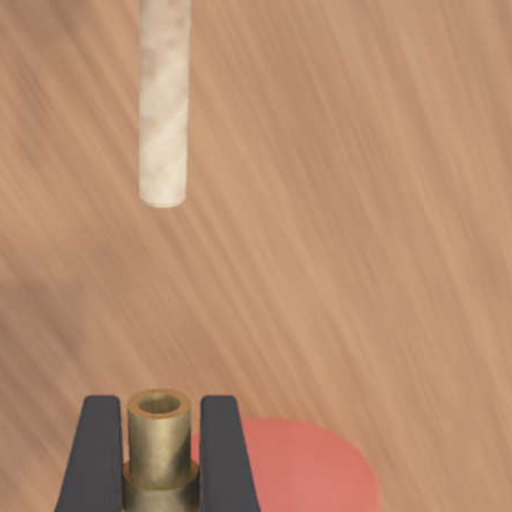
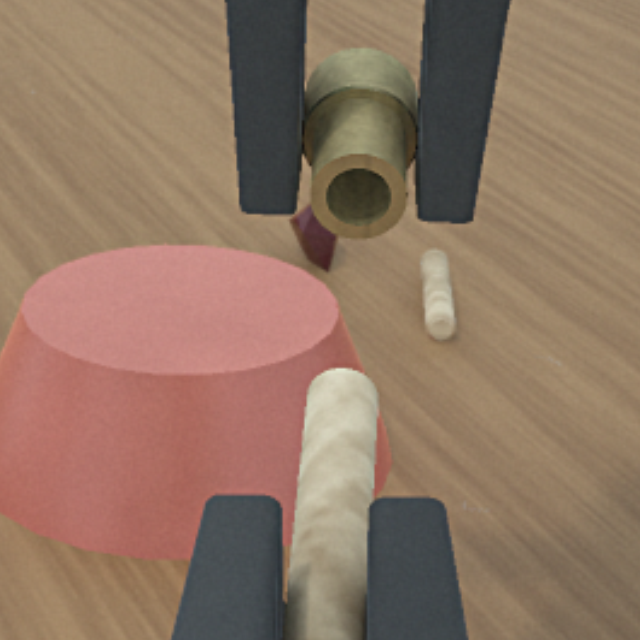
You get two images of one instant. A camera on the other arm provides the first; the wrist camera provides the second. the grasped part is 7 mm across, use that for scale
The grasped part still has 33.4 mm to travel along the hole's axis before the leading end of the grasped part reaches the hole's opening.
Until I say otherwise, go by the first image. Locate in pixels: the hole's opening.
[159, 403]
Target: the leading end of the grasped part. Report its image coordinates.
[162, 202]
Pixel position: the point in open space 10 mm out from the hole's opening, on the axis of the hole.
[158, 349]
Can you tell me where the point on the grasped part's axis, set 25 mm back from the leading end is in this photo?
[164, 22]
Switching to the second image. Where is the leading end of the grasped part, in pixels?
[343, 392]
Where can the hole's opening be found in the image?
[358, 197]
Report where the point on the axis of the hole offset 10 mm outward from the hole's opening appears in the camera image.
[357, 243]
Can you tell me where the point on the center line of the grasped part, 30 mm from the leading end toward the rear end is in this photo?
[327, 597]
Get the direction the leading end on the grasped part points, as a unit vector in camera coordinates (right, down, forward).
[0.05, -0.64, 0.77]
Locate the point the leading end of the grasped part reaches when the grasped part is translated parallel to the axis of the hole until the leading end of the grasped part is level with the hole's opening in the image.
[348, 219]
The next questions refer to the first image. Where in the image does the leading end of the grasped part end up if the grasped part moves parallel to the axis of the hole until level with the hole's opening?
[165, 395]
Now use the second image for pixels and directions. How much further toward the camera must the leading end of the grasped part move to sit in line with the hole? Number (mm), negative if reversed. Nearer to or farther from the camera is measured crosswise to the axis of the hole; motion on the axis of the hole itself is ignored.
2.9
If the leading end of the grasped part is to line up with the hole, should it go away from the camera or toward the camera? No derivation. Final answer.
Toward
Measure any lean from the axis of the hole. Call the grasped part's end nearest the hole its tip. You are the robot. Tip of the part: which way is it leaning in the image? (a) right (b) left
a
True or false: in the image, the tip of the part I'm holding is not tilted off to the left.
True
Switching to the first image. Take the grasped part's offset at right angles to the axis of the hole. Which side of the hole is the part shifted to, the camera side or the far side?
The far side, 2.9 mm.
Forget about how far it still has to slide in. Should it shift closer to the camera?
Yes
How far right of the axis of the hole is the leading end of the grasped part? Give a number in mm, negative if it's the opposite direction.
1.1
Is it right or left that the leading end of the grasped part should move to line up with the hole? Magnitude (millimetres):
Left, 1.1 mm
